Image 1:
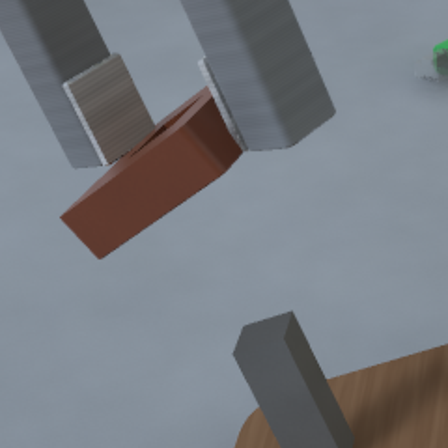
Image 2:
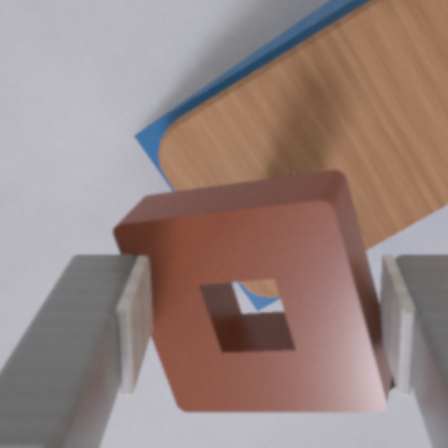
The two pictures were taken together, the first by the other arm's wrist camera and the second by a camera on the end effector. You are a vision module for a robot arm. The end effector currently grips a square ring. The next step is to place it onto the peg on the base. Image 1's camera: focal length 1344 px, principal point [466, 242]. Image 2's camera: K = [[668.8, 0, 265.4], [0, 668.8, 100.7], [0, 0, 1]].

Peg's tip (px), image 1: [263, 332]
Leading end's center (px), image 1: [206, 168]
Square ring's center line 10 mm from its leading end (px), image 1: [173, 130]
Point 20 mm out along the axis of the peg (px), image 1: [221, 250]
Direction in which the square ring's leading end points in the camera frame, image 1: [0.62, 0.74, 0.27]
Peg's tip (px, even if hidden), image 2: [293, 250]
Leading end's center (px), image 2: [265, 279]
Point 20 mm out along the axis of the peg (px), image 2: [298, 293]
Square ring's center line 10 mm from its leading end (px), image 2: [249, 312]
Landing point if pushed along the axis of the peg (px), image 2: [263, 209]
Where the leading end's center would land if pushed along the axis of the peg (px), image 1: [272, 302]

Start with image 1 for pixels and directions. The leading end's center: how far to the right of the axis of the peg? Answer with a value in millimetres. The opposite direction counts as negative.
+4

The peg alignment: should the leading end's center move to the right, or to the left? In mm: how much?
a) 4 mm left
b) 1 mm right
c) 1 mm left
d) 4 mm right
a

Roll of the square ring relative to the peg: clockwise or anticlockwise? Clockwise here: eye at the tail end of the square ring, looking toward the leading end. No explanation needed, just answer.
Clockwise

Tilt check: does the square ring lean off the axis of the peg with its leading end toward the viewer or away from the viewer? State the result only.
Toward

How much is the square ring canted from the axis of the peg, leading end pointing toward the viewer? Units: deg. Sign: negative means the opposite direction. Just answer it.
+11

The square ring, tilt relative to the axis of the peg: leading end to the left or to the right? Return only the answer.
Right

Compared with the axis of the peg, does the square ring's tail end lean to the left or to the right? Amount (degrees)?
Left, 15°

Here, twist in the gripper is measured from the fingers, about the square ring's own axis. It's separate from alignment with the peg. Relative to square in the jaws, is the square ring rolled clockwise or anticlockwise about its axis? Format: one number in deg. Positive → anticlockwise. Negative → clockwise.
+16

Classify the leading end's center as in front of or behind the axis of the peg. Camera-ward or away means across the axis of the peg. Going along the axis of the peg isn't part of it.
Behind

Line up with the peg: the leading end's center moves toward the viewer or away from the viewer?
Toward

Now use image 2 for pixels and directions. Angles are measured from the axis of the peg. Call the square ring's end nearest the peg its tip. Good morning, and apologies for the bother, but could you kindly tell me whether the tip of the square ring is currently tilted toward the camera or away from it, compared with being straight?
Toward

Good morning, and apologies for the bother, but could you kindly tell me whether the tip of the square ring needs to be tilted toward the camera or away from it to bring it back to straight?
Away
